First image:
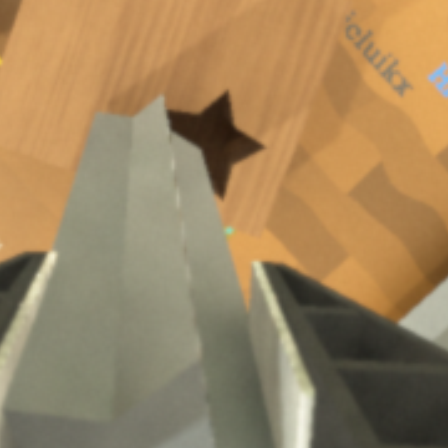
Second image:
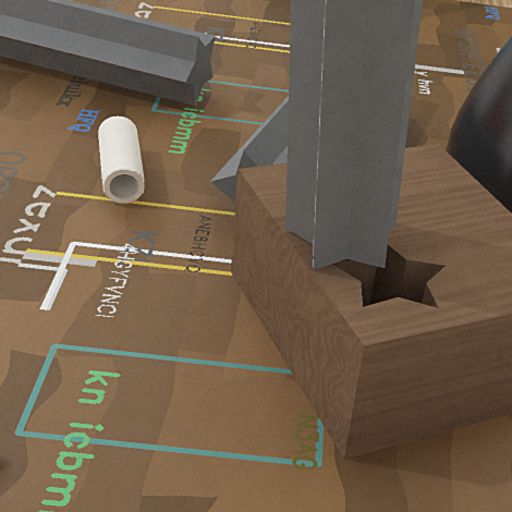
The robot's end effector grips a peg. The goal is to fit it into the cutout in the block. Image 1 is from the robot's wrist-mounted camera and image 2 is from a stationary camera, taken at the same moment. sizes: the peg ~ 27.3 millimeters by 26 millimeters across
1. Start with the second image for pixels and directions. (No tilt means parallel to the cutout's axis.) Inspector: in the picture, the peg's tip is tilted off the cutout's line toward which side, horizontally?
Right

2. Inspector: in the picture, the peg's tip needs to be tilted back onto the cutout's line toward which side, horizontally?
Left

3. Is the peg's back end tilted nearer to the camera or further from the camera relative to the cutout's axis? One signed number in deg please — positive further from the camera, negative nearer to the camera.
-6

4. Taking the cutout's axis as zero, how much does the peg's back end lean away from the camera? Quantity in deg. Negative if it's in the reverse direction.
-6

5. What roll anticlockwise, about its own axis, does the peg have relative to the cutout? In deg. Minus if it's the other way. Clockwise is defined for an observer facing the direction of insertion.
-1

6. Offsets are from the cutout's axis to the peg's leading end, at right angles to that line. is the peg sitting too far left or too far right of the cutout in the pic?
too far left

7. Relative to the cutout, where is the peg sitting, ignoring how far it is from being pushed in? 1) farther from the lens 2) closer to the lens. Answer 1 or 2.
1
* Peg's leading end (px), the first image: [142, 147]
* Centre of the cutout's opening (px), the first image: [207, 145]
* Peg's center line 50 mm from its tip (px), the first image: [141, 222]
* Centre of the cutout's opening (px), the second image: [391, 275]
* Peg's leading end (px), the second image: [343, 237]
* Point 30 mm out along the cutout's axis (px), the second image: [413, 164]
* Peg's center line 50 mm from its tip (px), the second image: [357, 52]
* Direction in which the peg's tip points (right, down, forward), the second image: [-0.06, 0.77, 0.64]
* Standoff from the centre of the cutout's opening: 1.9 mm
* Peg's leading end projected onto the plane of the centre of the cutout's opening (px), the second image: [342, 243]
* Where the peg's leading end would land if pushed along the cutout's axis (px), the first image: [142, 146]
